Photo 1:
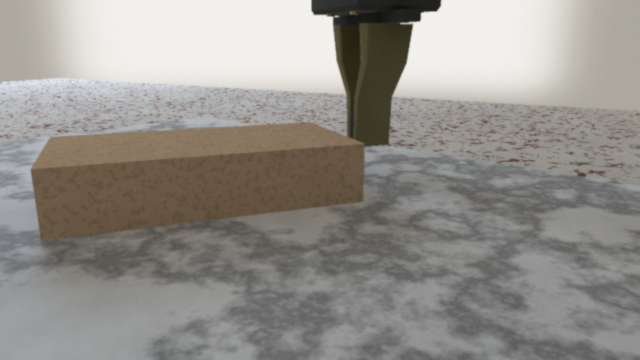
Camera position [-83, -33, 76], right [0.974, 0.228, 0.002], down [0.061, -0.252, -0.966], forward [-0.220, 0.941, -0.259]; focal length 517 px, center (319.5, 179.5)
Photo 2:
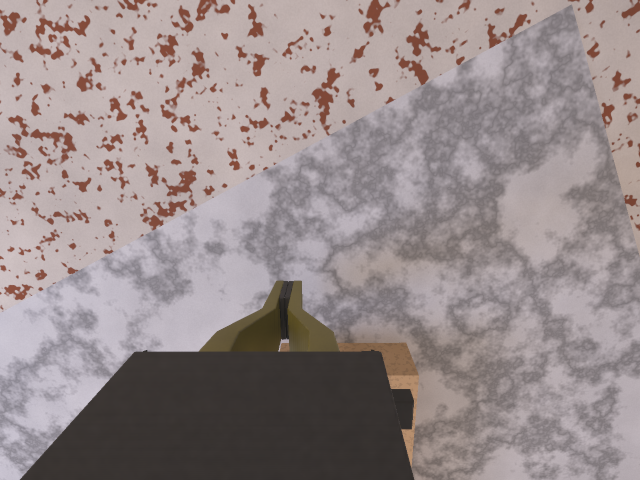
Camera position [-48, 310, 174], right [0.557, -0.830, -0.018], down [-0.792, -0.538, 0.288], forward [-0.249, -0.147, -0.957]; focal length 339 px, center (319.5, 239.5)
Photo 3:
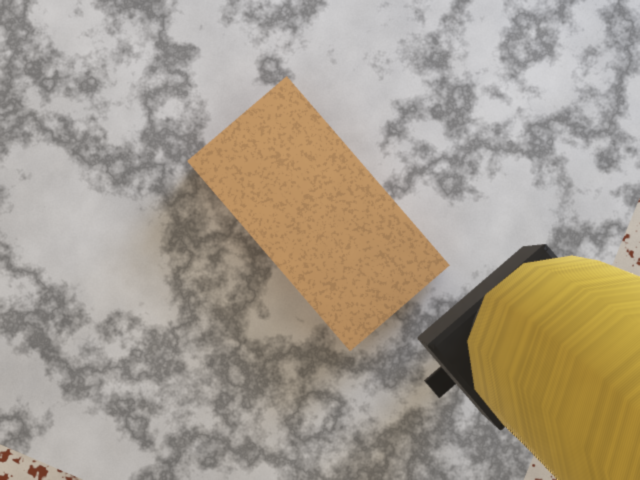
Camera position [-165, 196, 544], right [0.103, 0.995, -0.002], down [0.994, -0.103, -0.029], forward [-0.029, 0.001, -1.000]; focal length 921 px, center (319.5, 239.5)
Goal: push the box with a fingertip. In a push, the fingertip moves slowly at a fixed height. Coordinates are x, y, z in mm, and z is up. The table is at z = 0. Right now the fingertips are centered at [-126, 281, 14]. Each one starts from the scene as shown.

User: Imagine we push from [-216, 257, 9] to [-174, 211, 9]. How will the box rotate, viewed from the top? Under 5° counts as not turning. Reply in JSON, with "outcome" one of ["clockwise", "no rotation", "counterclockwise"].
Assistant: {"outcome": "clockwise"}

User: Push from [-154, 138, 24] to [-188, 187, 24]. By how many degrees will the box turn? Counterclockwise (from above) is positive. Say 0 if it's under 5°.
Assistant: 0

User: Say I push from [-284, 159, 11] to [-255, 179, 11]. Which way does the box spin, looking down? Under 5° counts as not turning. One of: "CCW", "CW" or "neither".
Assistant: neither

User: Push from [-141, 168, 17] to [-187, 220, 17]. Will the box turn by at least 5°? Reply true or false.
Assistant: true

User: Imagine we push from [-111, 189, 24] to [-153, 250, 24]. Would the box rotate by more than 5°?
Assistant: Yes

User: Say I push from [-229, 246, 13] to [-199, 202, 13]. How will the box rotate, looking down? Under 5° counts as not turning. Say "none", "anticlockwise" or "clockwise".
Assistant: none

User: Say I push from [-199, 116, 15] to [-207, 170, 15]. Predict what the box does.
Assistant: It slides, and turns clockwise by about 10° (seen from above).

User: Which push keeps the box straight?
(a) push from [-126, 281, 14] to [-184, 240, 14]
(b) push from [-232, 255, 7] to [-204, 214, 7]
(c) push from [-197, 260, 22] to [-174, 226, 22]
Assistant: (b)

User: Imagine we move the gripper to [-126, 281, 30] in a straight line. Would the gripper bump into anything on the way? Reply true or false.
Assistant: false

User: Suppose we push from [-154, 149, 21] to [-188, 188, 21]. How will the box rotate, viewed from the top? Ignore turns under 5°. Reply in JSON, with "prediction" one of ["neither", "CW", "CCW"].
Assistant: {"prediction": "neither"}
